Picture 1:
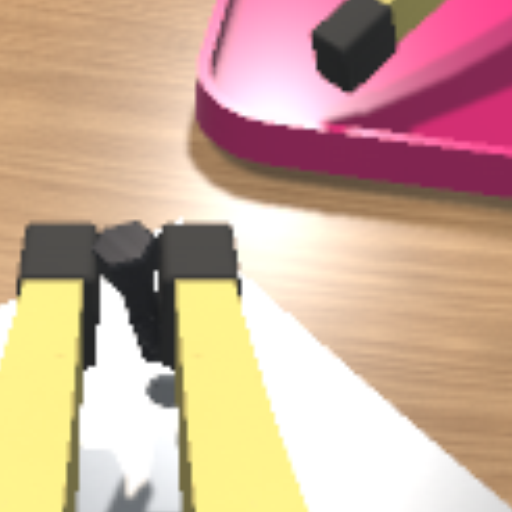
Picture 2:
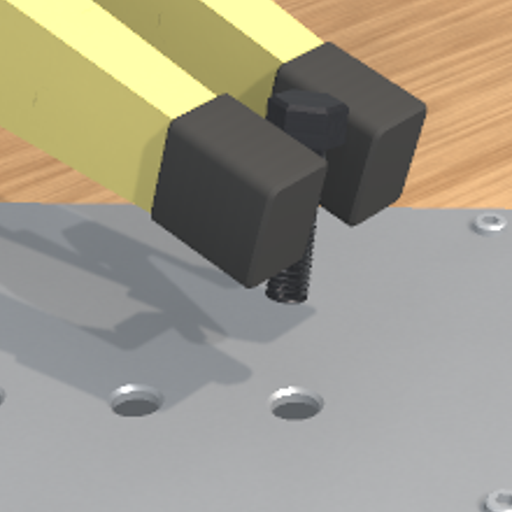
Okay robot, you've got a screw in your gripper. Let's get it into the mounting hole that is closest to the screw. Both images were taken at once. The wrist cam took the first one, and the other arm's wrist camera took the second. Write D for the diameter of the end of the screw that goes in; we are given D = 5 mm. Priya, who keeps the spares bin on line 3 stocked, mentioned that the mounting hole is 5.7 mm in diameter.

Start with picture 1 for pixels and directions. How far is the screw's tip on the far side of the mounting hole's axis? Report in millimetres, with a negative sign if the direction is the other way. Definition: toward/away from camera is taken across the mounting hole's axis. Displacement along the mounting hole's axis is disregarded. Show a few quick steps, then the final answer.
Picture 1: leading end at x=157, y=351, mounting hole at x=168, y=390
Picture 2: leading end at x=286, y=296, mounting hole at x=295, y=403
Let g be the gap along the axis, d the offset away from picture 1's camera, and s the offset to the right in picture 1
s ≈ -1.8 mm
In picture 1 it looks 5.6 mm out along the axis: 0.63 g + 0.78 d + 0.01 s = 5.6
In picture 2 it looks 12.1 mm out along the axis: 0.83 g - 0.39 d - 0.41 s = 12.1
Solving: g = 12.4 mm, d = -2.8 mm
Answer: -2.8
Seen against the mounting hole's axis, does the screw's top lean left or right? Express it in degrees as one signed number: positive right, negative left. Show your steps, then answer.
Leading end at x=157, y=351
20 mm back along its center line: x=128, y=258
If it were straight, that would be at x=163, y=253
The difference has a component of 34.7 px left
At about 7.66 px/mm, that's 34.7 / 7.66 = 4.5 mm
Its top leans asin(4.5 / 20) = 13° that way, so its leading end points right
Answer: -13
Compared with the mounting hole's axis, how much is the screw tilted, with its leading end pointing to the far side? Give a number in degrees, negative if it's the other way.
3
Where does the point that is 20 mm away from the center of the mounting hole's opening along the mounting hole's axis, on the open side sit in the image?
x=174, y=301
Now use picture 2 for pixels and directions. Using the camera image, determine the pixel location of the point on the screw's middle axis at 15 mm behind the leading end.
x=300, y=170
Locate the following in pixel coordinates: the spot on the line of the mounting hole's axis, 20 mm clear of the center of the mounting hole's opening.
x=292, y=253
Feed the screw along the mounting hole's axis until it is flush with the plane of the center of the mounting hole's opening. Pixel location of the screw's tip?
x=288, y=387
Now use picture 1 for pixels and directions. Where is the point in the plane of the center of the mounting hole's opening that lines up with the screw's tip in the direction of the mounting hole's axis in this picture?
x=154, y=404
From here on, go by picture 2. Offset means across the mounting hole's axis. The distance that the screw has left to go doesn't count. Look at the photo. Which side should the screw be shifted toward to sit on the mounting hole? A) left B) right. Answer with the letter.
B
